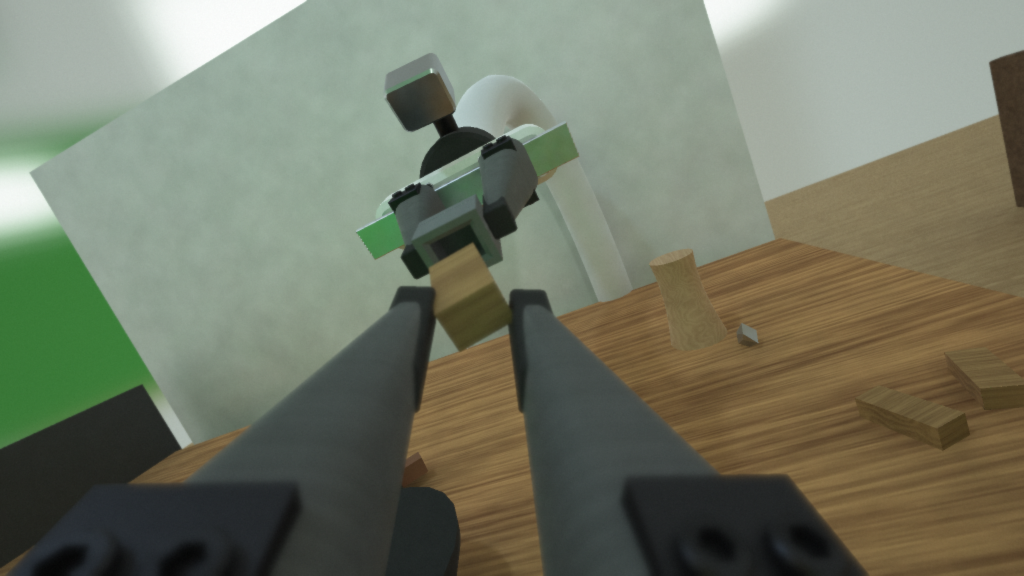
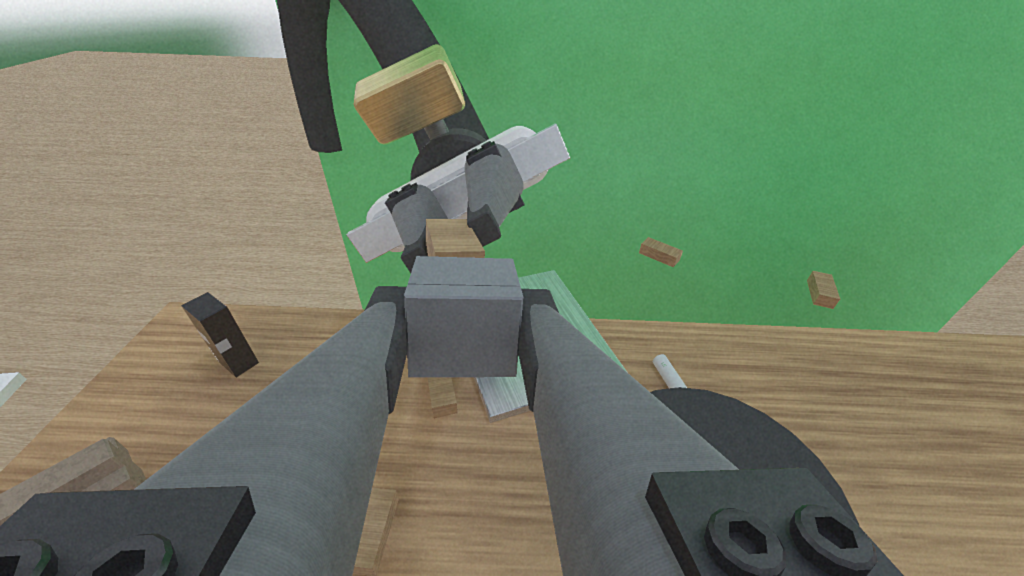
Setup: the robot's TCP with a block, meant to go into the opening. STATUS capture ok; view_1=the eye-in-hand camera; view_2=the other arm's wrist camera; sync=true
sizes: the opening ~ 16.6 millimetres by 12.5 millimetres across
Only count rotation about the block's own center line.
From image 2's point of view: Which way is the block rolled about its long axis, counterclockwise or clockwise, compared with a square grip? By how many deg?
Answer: 30.7° clockwise

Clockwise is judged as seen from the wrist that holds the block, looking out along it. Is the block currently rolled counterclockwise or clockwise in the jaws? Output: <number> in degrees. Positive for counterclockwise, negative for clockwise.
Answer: 30.7

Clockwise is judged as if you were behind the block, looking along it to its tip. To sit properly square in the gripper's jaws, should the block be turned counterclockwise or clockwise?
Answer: Clockwise

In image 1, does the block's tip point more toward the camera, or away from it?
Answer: Away

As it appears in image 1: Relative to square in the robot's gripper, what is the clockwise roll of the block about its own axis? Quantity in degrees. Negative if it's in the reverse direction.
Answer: -30.7
